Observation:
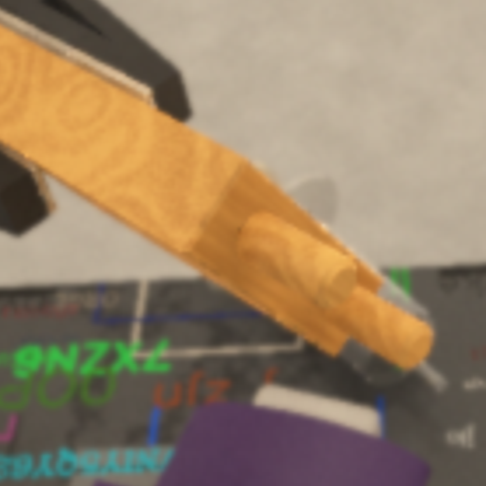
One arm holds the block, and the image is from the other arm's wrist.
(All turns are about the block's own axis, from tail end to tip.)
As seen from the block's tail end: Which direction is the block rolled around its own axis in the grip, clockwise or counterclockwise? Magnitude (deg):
clockwise, 27.2 deg
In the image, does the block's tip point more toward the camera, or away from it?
toward
